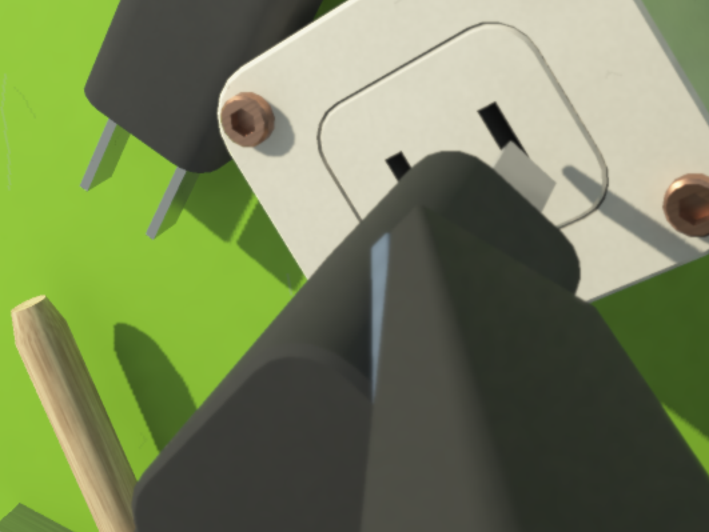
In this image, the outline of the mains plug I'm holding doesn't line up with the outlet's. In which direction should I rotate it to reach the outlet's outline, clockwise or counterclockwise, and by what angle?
Clockwise, 17°.
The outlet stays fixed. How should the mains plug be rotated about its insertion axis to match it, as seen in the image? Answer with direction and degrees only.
clockwise 17 degrees
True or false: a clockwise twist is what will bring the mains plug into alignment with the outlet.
True
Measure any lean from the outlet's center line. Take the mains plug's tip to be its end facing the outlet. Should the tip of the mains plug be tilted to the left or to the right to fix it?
The tip should be tilted to the right.
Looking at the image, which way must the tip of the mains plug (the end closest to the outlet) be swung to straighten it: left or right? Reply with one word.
right
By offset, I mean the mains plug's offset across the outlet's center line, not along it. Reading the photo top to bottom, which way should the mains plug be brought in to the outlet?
Toward the top
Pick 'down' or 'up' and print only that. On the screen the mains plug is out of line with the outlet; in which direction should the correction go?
up
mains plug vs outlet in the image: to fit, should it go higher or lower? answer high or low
high
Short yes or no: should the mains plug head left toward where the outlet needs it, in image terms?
Yes
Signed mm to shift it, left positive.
5.0 mm
